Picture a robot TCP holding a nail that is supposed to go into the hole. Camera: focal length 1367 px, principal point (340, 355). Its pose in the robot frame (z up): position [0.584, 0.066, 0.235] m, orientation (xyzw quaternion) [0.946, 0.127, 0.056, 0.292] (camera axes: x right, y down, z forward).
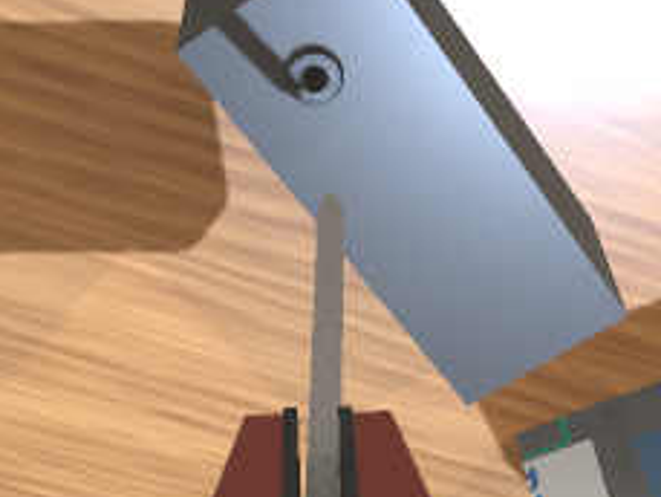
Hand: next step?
Tilt the nail's back end 2° right, pivoting on its tip. Shift the nail 1.3 mm left and 7.3 mm to the near side. Then push it straight in.
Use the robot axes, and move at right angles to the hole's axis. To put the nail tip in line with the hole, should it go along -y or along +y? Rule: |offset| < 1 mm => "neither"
+y
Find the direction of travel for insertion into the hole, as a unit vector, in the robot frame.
[0.00, 0.00, -1.00]
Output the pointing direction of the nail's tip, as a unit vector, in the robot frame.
[0.04, 0.01, -1.00]
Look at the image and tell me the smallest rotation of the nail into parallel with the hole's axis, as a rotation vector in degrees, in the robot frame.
[-1, 2, 0]
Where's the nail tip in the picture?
(331, 191)
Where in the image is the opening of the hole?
(314, 79)
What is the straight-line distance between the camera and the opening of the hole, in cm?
16.7 cm
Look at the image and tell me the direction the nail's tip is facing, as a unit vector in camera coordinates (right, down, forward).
[0.01, -0.57, 0.82]
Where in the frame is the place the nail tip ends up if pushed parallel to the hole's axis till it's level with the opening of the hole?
(328, 134)
